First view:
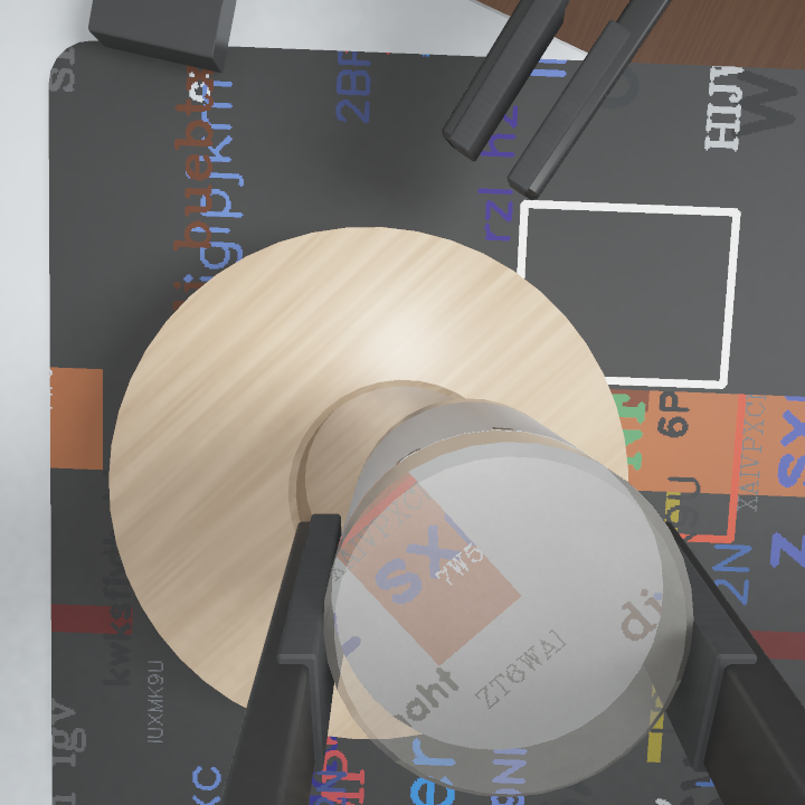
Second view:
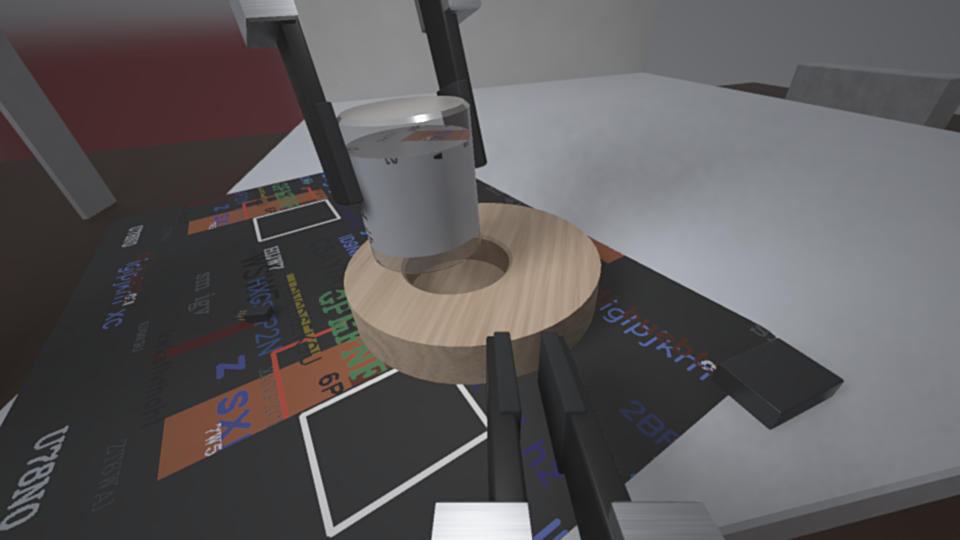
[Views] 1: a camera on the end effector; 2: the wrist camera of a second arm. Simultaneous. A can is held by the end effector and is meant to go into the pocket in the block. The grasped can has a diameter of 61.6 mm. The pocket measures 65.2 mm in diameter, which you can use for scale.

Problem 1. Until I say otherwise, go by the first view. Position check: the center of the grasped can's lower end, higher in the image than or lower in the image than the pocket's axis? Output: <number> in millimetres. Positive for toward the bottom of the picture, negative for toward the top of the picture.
0.2
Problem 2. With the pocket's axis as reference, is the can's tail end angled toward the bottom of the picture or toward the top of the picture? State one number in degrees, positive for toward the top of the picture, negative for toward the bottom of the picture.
-1
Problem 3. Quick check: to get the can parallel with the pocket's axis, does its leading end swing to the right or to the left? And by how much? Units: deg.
0 degrees
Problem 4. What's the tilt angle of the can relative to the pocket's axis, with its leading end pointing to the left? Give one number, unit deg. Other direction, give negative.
0
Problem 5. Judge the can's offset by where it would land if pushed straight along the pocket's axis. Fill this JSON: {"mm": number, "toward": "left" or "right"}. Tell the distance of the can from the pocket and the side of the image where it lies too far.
{"mm": 17.4, "toward": "right"}
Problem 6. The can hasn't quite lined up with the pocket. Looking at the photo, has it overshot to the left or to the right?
It has overshot to the right.
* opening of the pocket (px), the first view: (403,494)
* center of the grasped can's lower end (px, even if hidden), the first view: (466,508)
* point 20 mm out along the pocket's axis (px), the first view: (403,510)
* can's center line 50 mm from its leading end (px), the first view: (490,575)
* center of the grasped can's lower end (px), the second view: (427,245)
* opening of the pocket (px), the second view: (456,259)
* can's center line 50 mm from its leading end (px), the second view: (412,158)
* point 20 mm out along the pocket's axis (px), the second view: (453,231)
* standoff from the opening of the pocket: 17.0 mm
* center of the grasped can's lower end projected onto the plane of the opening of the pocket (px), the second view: (432,270)
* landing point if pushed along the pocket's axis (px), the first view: (460,495)
